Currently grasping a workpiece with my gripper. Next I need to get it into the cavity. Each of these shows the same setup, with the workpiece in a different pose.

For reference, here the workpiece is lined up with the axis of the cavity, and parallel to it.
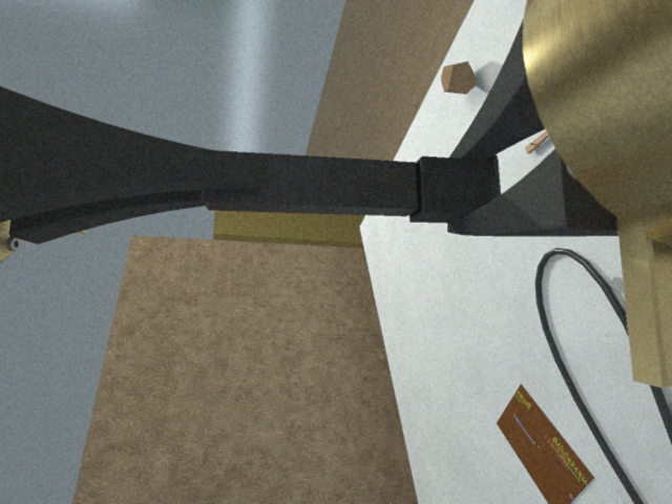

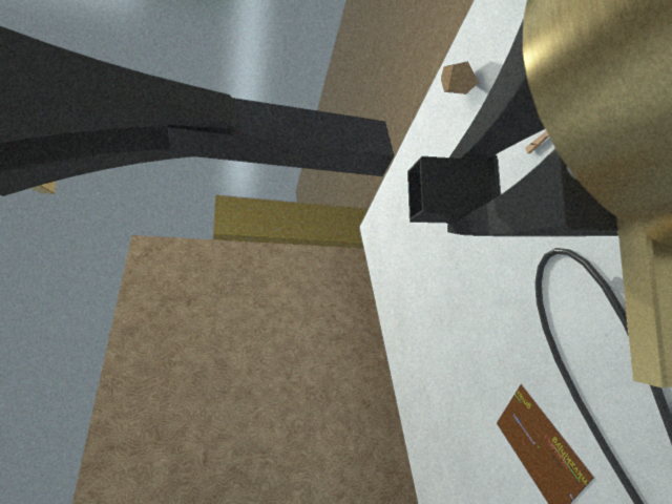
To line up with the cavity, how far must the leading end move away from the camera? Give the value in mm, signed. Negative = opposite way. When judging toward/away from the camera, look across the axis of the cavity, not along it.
-5.6
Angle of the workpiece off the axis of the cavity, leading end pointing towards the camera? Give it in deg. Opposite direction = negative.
-7

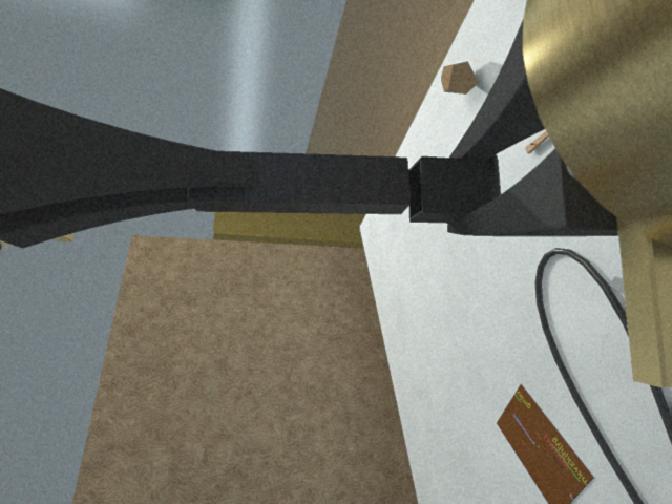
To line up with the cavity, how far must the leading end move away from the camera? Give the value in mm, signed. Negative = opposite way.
+4.1
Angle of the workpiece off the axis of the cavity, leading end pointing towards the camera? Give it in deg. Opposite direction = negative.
+3

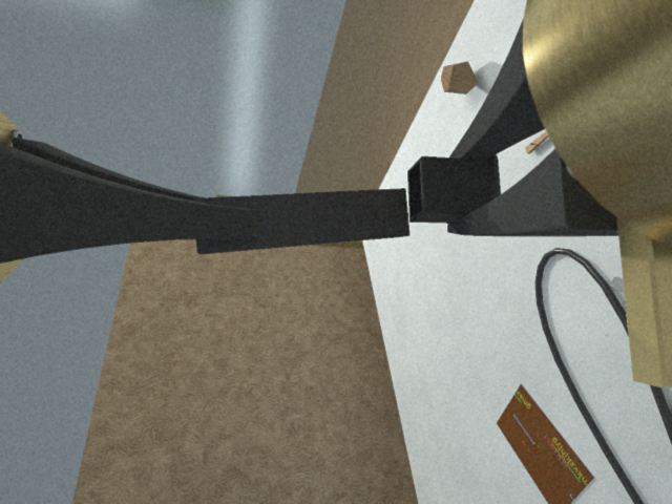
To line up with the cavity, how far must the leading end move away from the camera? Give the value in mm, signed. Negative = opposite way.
-1.5
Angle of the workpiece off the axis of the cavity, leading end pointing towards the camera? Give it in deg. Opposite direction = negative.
-6

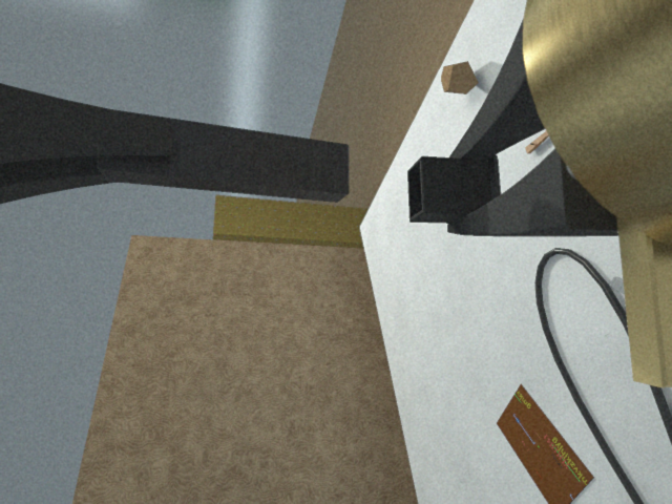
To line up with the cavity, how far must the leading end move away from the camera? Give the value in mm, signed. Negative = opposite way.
+2.3
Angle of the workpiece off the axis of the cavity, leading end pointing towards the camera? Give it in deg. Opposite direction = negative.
-9
